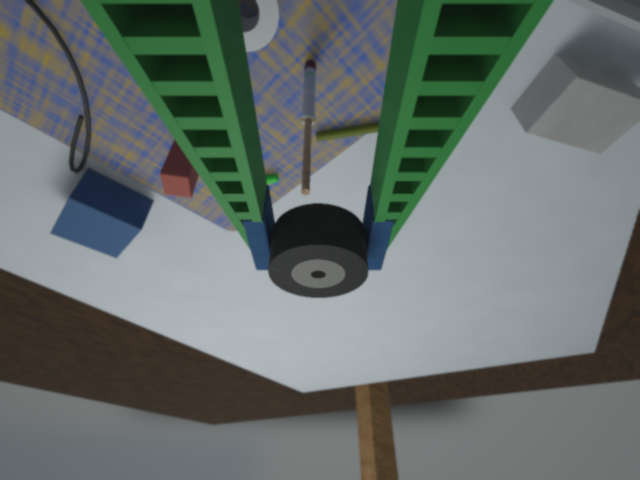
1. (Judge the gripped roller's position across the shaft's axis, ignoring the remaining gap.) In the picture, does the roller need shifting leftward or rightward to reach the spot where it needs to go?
It needs shifting leftward.
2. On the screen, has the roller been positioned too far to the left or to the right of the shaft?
It has been positioned too far to the right.
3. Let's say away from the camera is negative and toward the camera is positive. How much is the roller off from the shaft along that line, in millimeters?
+6.5 mm
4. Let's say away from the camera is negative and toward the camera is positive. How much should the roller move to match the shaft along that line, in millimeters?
-6.5 mm
